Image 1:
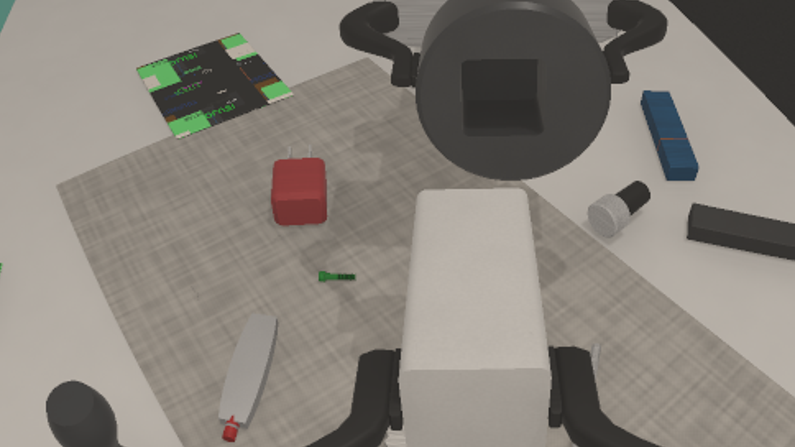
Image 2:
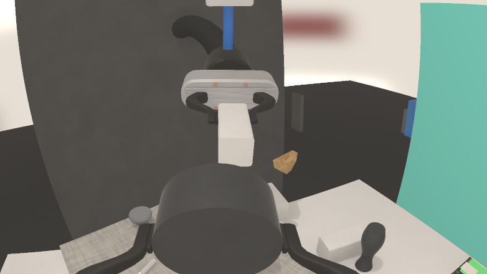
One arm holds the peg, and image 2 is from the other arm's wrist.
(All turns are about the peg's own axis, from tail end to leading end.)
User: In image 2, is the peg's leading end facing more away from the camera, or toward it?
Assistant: Toward
